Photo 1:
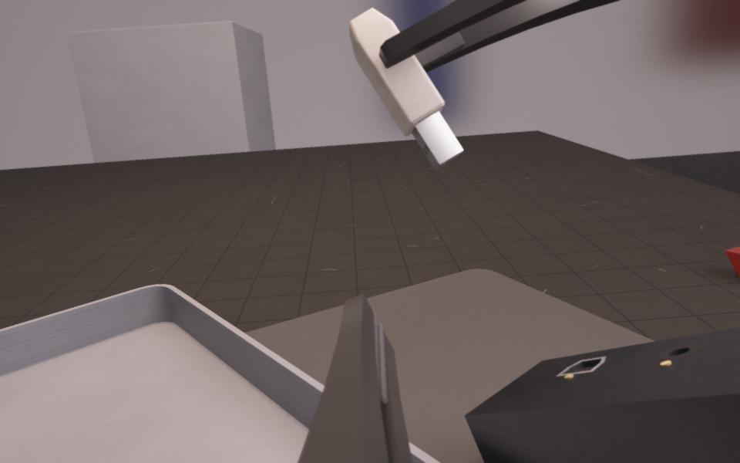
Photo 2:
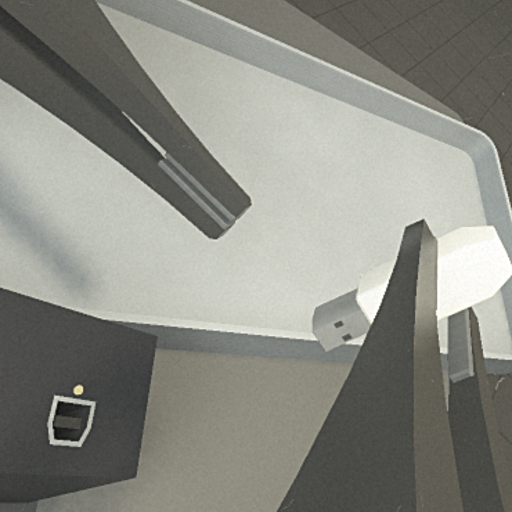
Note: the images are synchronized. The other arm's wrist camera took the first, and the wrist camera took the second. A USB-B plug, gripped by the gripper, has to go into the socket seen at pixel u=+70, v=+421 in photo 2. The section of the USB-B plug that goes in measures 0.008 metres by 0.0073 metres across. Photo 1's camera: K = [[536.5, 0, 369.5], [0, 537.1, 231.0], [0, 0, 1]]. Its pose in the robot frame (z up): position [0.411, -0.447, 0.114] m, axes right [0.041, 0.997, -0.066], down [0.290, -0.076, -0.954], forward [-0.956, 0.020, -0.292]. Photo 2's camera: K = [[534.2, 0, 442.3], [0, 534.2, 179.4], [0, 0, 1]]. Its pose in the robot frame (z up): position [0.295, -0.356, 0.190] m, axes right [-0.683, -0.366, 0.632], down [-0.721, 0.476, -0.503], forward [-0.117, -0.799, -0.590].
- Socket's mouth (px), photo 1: (583, 366)
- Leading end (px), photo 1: (449, 160)
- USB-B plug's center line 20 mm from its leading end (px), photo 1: (408, 95)
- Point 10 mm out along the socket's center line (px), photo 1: (566, 327)
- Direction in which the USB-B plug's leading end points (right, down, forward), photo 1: [0.53, 0.84, -0.04]
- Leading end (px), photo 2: (321, 331)
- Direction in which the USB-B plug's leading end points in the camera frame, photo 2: [-0.90, 0.42, 0.08]
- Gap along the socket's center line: 5.94 cm
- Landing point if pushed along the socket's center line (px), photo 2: (101, 392)
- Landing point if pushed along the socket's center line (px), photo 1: (548, 380)
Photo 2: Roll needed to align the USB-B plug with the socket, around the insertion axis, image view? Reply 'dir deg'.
ccw 36
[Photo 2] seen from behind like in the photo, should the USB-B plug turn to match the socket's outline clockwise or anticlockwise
anticlockwise
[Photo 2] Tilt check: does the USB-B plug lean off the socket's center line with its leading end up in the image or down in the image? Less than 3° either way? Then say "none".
Down
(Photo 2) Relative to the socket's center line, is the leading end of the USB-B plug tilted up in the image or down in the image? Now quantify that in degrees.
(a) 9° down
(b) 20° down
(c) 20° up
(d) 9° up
a
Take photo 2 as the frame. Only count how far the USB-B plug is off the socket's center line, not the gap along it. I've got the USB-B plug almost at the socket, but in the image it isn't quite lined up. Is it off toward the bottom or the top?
top
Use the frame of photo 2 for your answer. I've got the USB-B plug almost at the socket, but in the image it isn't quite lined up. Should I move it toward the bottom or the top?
bottom
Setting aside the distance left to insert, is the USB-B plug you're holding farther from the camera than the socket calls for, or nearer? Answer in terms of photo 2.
Farther
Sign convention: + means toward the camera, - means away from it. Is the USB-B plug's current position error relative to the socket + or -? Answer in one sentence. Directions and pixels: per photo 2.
The error is -.
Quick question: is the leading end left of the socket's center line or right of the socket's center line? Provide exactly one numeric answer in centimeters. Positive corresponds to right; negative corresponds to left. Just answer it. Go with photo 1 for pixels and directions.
-0.91
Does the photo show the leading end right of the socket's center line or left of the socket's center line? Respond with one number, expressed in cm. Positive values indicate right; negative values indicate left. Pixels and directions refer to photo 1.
-0.91
